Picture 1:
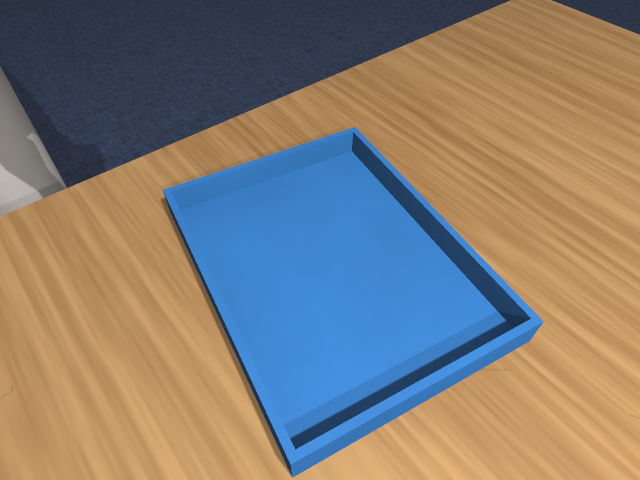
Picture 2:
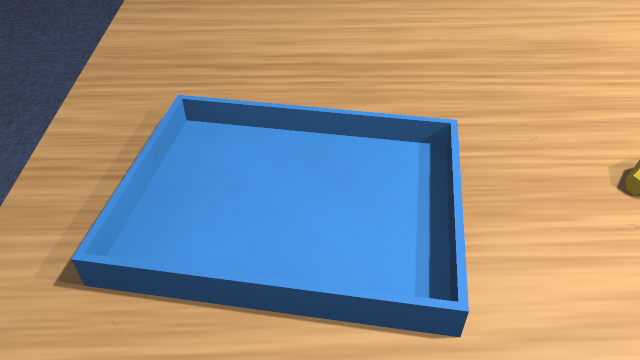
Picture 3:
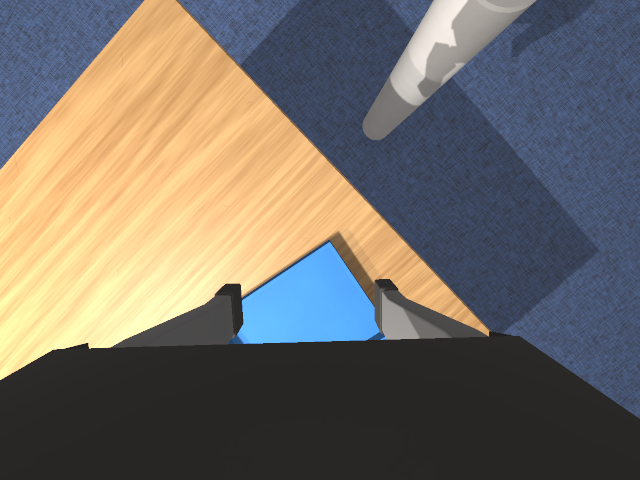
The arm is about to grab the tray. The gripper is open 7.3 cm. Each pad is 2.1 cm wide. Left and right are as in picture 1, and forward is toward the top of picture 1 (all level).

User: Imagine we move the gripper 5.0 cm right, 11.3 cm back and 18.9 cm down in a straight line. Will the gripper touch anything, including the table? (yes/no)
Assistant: yes
